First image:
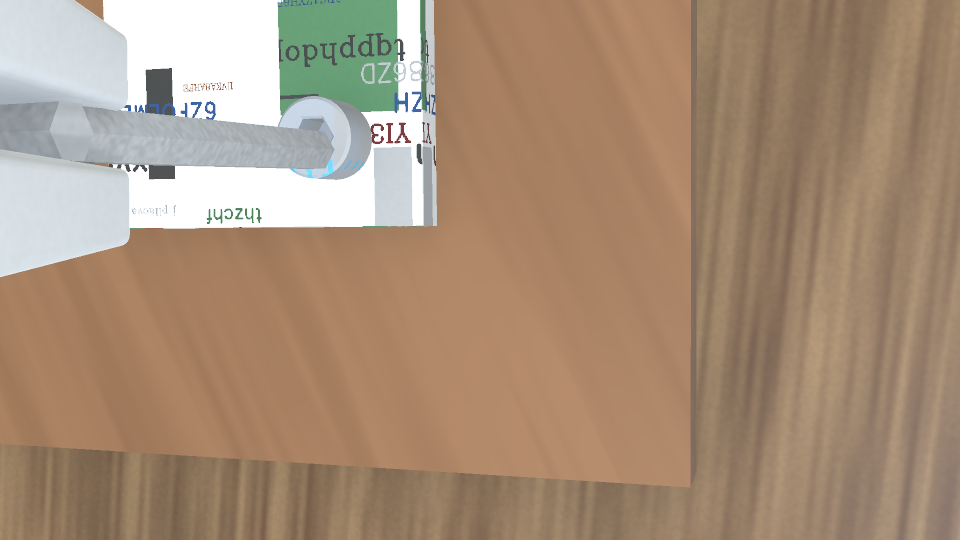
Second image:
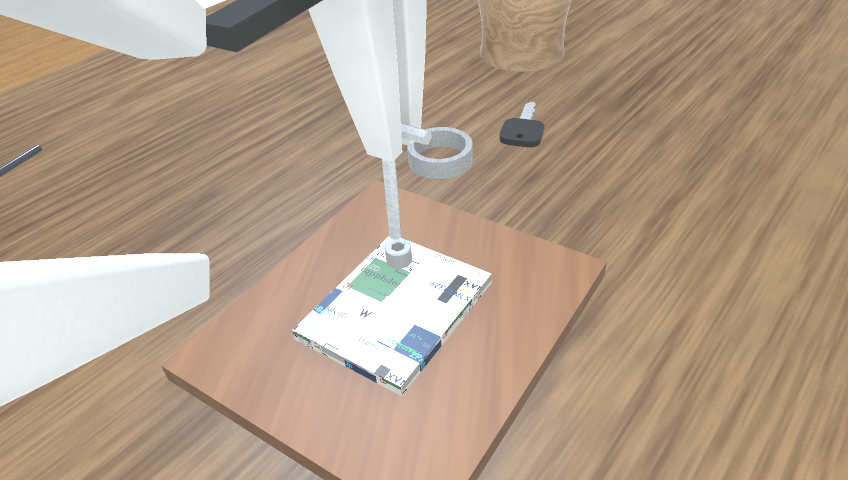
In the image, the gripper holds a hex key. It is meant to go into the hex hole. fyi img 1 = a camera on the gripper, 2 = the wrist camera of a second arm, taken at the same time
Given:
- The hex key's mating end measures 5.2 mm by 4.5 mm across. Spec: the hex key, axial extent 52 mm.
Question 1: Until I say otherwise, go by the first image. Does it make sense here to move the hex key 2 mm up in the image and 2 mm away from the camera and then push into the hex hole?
Yes. It's already straight, so go ahead.
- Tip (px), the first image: [316, 150]
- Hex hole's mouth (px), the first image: [311, 137]
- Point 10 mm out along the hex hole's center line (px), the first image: [275, 131]
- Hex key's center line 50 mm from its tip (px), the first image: [42, 132]
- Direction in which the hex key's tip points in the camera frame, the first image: [0.29, -0.09, 0.95]
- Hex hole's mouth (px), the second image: [397, 246]
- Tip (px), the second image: [395, 236]
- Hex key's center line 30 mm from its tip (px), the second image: [389, 172]
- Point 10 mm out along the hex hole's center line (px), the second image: [395, 227]
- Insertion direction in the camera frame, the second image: [0.06, 0.75, 0.65]
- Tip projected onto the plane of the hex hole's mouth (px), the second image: [396, 241]
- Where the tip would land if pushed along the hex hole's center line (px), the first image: [327, 151]
